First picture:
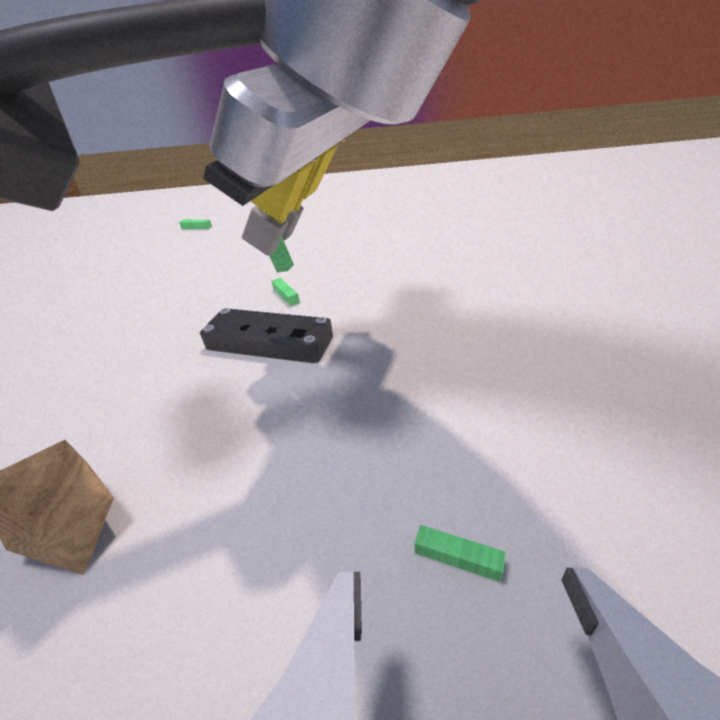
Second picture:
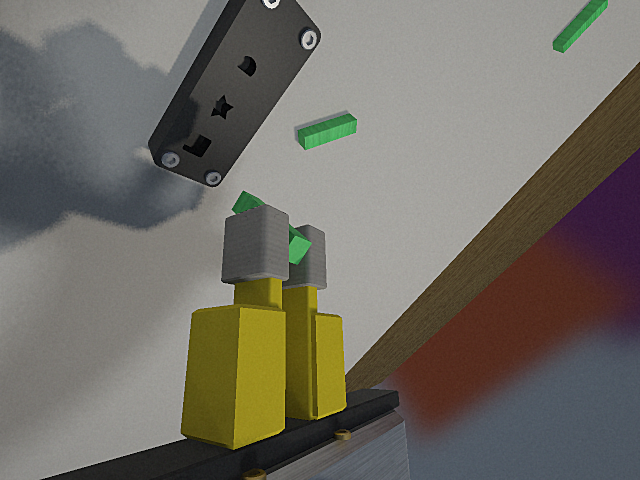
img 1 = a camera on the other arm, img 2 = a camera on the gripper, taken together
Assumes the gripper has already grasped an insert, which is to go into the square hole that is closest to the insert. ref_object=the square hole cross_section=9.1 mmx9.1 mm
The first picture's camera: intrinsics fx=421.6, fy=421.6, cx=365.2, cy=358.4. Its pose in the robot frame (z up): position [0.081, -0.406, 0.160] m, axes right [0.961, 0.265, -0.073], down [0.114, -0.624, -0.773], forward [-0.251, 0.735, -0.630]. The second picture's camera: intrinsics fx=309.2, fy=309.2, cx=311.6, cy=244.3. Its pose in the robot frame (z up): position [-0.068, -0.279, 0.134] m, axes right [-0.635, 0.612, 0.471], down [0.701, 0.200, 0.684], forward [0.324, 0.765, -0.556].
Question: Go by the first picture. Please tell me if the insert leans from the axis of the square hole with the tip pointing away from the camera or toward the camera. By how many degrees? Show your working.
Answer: Tip at [285, 268]
10 mm back along its center line: [278, 252]
If it were straight, that would be at [282, 252]
The difference has a component of 0.8 px away from the camera
At about 0.76 px/mm, that's 0.8 / 0.76 = 1.1 mm
Its rear end leans asin(1.1 / 10) = 6° that way, so its tip points toward the camera
Answer: Toward, 6 deg
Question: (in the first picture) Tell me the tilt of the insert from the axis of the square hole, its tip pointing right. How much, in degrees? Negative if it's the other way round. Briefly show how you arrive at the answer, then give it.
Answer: Tip at [285, 268]
10 mm back along its center line: [278, 252]
If it were straight, that would be at [282, 252]
The difference has a component of 3.7 px left
At about 1.84 px/mm, that's 3.7 / 1.84 = 2.0 mm
Its rear end leans asin(2.0 / 10) = 12° that way, so its tip points right
Answer: 12
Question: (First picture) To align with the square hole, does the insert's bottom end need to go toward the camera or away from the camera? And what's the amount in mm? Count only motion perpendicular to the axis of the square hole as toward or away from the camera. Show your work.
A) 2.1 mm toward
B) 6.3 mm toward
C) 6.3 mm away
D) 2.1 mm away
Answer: The first picture: tip at [285, 268], square hole at [298, 333]
The second picture: tip at [245, 204], square hole at [197, 144]
Let g be the gap along the axis, d the offset away from the first picture's camera, and s the offset to the right in the first picture
s ≈ 0.6 mm
In the first picture it looks 36.9 mm out along the axis: 0.83 g + 0.56 d = 36.9
In the second picture it looks 5.4 mm across the axis (right is positive): 0.9 d - 0.43 s = 5.4
Solving: g = 40.2 mm, d = 6.3 mm
Answer: B
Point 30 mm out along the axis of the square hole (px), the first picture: [289, 290]
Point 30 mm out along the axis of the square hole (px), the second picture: [219, 187]
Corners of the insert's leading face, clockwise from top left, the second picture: [243, 190], [259, 198], [248, 217], [231, 209]
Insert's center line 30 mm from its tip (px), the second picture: [293, 247]
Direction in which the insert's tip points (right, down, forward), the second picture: [-0.60, -0.51, 0.62]
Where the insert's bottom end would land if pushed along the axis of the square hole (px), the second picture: [212, 146]
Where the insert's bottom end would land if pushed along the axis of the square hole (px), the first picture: [297, 327]
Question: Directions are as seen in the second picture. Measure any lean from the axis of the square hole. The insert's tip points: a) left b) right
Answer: a
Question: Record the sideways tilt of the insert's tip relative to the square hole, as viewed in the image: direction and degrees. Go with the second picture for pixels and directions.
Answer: Left, 11°
